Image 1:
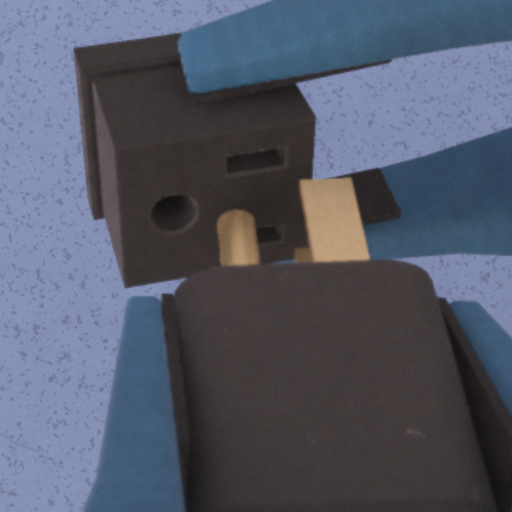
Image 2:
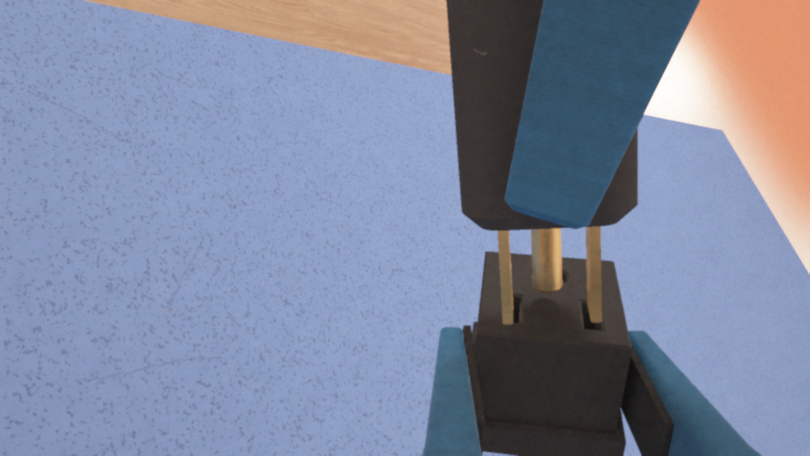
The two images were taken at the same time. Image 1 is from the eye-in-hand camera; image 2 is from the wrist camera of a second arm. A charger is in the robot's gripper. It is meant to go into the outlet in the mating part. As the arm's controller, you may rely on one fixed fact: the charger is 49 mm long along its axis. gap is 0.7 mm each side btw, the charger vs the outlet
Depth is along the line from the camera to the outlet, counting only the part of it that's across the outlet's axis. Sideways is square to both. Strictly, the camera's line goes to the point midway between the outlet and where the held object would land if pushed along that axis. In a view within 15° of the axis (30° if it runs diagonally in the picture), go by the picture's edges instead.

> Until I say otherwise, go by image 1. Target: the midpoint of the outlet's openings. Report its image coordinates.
(217, 207)
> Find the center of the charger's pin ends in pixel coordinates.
(281, 217)
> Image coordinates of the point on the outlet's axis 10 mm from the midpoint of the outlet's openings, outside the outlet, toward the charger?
(238, 257)
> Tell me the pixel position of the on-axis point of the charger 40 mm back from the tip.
(325, 500)
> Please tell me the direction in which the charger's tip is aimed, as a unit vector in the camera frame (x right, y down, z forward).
[-0.01, -0.69, 0.73]
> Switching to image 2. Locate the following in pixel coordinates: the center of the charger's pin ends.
(549, 302)
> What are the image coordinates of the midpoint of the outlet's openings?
(550, 293)
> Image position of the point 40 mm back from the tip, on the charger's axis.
(539, 40)
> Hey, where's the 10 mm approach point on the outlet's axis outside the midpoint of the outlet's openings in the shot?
(557, 241)
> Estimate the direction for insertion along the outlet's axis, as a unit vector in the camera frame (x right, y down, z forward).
[0.00, 0.88, 0.48]
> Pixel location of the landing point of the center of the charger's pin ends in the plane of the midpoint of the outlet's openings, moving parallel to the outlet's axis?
(547, 319)
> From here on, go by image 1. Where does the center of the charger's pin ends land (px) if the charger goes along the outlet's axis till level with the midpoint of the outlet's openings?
(273, 202)
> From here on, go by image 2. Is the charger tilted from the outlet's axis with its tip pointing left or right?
right
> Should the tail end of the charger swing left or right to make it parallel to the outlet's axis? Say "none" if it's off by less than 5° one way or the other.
right
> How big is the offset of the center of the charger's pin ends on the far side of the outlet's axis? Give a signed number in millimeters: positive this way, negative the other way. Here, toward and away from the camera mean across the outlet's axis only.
-8
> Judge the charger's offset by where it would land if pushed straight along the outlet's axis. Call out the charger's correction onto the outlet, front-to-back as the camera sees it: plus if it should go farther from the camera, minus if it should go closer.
+8 mm
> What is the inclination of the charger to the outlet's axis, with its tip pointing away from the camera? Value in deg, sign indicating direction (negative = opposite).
-10
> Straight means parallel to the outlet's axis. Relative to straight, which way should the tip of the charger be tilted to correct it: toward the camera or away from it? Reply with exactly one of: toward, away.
away
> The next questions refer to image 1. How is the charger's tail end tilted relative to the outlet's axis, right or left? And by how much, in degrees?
left, 13°
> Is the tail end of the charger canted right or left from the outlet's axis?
left
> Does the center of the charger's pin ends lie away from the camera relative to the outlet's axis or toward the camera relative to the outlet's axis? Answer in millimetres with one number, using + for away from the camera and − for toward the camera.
+3
